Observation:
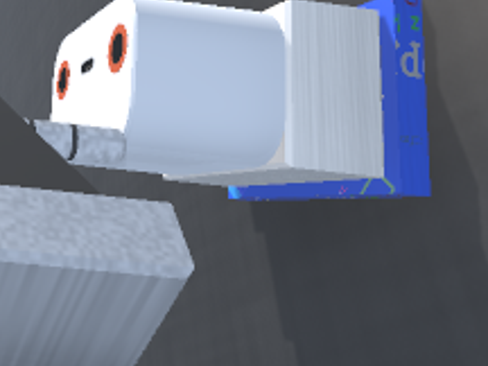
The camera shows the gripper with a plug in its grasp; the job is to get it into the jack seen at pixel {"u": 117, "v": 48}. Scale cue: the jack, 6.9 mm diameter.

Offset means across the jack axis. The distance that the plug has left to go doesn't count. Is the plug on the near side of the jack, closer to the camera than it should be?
Yes
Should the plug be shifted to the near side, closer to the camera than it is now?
No
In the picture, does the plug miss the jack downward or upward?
It misses downward in the picture.
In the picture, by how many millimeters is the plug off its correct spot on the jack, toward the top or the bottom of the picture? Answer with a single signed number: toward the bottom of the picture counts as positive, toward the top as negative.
+19 mm
